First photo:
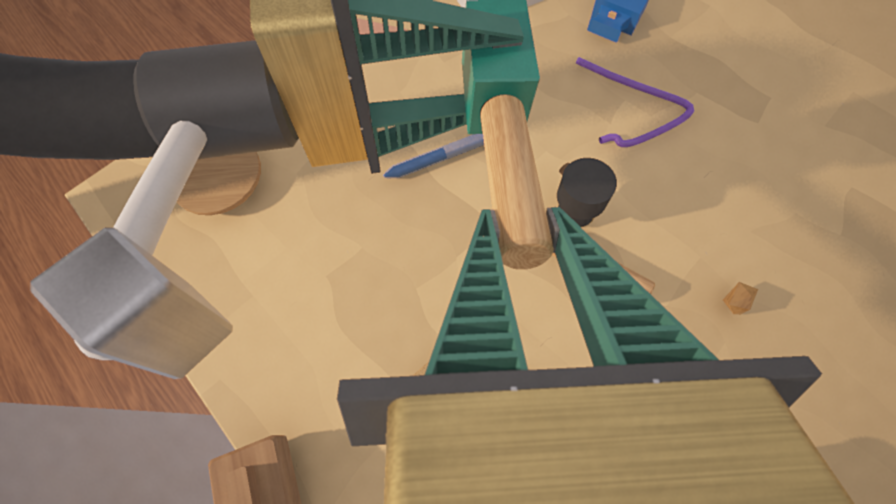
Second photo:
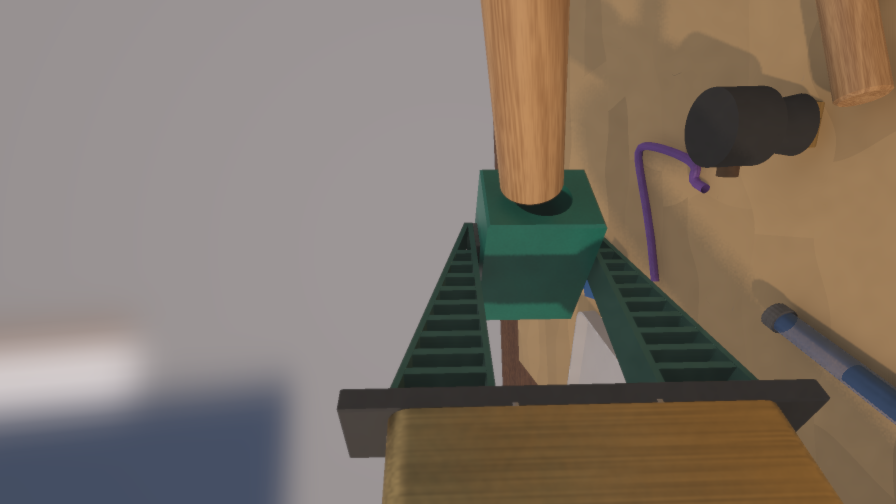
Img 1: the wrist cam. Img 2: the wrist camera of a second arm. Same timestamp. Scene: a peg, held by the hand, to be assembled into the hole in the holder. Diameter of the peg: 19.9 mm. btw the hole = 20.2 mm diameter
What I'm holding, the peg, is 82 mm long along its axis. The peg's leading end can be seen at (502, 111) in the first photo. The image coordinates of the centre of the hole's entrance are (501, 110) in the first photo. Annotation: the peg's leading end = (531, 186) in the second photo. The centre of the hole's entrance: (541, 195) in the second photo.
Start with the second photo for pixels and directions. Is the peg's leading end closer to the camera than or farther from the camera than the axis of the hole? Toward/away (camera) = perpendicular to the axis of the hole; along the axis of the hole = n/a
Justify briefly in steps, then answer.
The second photo: tip at (531, 186), hole at (541, 195)
The first photo: tip at (502, 111), hole at (501, 110)
Let g be the gap along the axis, d the offset away from the second photo's camera, and s the offset to the right in the second photo
s ≈ -3.9 mm
In the second photo it looks 2.2 mm out along the axis: 0.78 g + 0.63 d + 0.01 s = 2.2
In the first photo it looks 0.4 mm across the axis (right is positive): 0.87 d - 0.5 s = 0.4
Solving: g = 4.3 mm, d = -1.8 mm
Final answer: closer

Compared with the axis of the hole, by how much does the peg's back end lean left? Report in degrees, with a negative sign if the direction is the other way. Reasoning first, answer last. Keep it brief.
Tip at (531, 186)
50 mm back along its center line: (525, 26)
If it were straight, that would be at (565, 20)
The difference has a component of 37.3 px left
At about 4.24 px/mm, that's 37.3 / 4.24 = 8.8 mm
Its back end leans asin(8.8 / 50) = 10° that way, so its tip points right
Final answer: 10

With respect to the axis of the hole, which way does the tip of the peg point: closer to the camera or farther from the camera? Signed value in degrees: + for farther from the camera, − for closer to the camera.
4

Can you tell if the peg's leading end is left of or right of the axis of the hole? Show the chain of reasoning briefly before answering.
Tip at (531, 186), hole at (541, 195)
Gap along the axis ≈ 4.3 mm
Pushed straight in, it lands at (529, 196)
Its miss has a component of 11.9 px left
Scale that way ≈ 3.08 px/mm
Offset = 11.9 / 3.08 = 3.9 mm
Final answer: left
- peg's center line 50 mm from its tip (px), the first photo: (515, 191)
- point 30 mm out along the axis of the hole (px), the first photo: (507, 162)
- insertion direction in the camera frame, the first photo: [-0.05, -0.92, 0.40]
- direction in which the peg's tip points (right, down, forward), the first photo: [-0.04, -0.82, 0.56]
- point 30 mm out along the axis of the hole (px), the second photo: (560, 112)
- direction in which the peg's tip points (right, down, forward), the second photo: [0.17, 0.65, 0.74]
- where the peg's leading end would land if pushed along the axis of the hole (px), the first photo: (501, 104)
